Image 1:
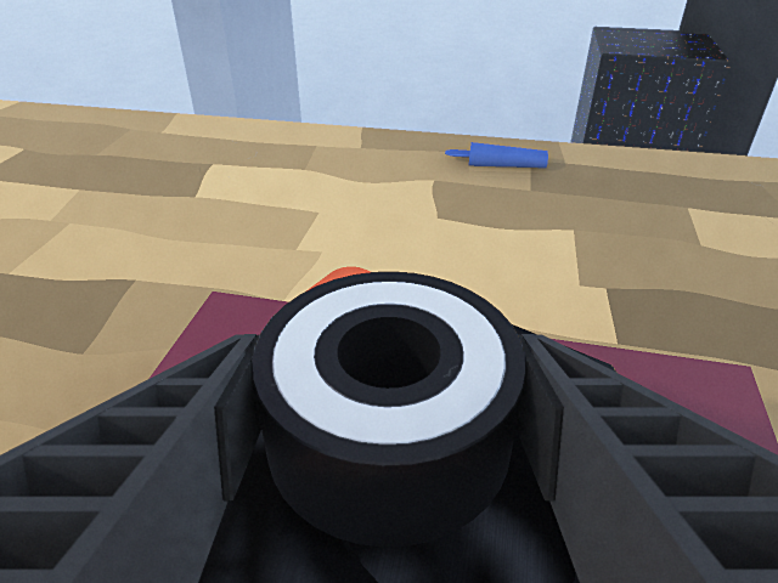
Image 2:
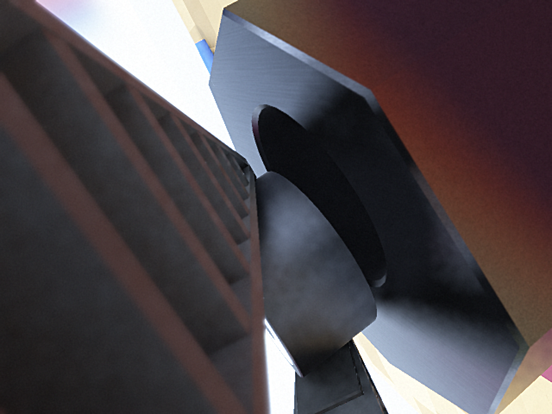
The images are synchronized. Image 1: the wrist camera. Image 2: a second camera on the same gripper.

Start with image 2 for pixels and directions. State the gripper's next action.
Move the gripped ball bearing 10.0 mm toward the top of the picture and 13.9 mm to the near side. Then slide it straight in.
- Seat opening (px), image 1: [465, 485]
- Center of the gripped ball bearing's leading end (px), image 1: [388, 433]
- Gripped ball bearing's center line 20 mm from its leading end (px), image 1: [388, 358]
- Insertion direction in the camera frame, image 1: [0.00, 0.79, 0.61]
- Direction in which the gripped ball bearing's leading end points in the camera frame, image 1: [0.00, 0.79, 0.61]
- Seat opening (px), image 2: [312, 199]
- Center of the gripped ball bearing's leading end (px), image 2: [315, 247]
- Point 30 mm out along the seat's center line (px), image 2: [203, 274]
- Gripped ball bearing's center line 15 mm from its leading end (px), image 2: [268, 280]
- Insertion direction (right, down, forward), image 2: [0.81, -0.55, 0.21]
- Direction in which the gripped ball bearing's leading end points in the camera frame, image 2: [0.81, -0.55, 0.21]
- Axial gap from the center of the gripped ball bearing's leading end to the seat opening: 2.7 mm
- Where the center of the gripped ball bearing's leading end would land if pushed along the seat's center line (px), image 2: [323, 241]
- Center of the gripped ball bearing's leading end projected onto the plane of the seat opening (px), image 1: [388, 442]

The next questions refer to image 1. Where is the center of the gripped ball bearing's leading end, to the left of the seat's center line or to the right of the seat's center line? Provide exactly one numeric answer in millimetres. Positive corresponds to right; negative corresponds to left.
-15.0
